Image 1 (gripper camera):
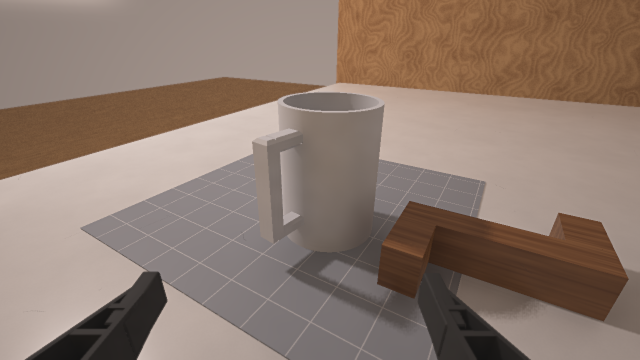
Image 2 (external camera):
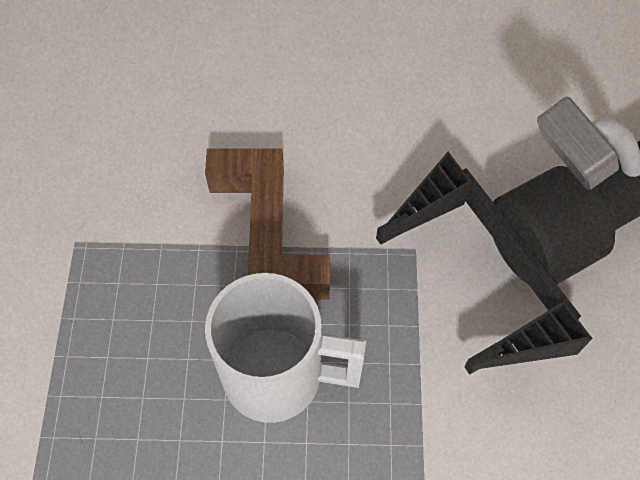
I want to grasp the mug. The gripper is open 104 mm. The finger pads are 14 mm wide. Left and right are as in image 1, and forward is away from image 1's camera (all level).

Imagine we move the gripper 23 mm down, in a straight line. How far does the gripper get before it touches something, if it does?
About 7 mm

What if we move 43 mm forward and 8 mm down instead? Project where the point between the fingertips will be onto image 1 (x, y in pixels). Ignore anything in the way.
[299, 239]

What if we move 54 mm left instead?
[159, 286]

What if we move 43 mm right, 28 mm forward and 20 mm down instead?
[380, 277]

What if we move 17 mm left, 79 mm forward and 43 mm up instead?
[271, 128]
